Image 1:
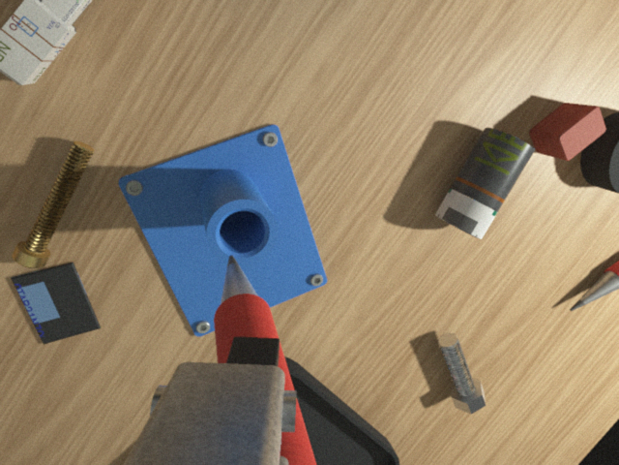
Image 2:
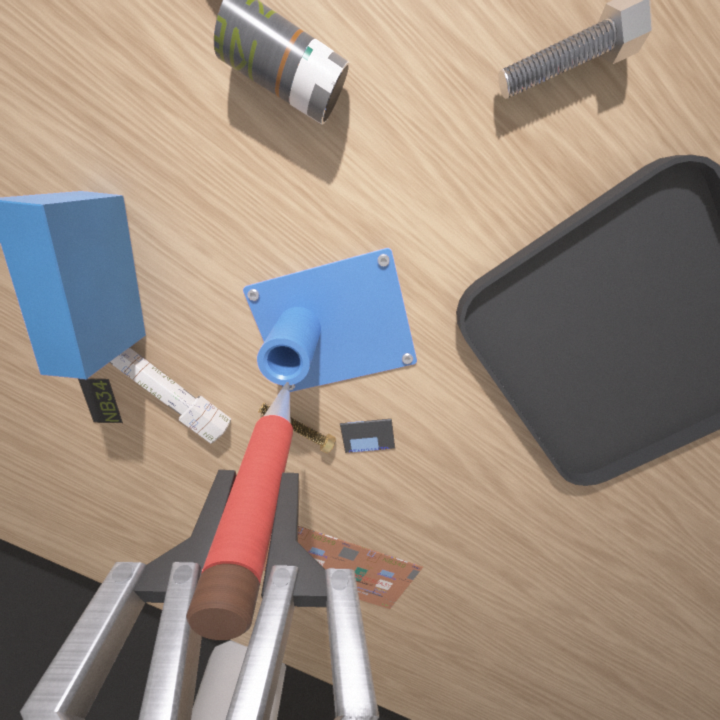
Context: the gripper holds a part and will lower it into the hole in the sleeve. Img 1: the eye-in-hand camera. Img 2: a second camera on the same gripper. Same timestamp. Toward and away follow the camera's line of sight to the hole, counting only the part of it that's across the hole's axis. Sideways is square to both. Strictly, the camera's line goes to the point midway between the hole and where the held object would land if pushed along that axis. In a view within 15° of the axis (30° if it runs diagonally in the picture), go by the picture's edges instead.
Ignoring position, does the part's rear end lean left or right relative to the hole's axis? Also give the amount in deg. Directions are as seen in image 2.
right, 3°

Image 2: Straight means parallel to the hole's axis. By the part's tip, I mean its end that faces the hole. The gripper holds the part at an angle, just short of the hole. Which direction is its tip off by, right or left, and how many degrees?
Left, 3 degrees

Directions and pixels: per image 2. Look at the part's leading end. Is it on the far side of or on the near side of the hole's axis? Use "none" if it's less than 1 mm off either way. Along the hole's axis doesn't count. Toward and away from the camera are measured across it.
far side

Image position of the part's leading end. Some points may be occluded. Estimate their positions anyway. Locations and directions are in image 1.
[231, 257]

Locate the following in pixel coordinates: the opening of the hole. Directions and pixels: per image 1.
[243, 233]

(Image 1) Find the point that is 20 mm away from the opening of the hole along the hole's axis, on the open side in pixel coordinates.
[251, 256]

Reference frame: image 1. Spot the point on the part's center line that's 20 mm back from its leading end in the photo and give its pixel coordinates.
[237, 287]

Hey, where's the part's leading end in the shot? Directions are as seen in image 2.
[287, 383]

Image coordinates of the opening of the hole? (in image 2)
[283, 362]

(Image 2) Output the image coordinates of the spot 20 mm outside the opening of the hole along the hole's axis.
[273, 382]

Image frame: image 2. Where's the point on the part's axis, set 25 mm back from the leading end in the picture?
[278, 414]

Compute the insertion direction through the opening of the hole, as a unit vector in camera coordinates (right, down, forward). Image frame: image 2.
[0.03, -0.44, 0.90]

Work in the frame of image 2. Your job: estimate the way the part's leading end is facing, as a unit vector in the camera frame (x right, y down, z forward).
[-0.02, -0.47, 0.88]

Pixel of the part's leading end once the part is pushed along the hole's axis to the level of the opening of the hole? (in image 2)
[291, 372]

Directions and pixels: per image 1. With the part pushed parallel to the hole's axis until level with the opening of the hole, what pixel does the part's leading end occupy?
[228, 245]

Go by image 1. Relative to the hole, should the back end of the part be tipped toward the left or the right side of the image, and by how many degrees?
Toward the right side, 2 degrees

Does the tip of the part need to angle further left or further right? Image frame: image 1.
Further left

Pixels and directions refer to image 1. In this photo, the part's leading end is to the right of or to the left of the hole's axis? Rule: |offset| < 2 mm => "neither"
left

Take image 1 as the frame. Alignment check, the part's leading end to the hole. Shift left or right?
right
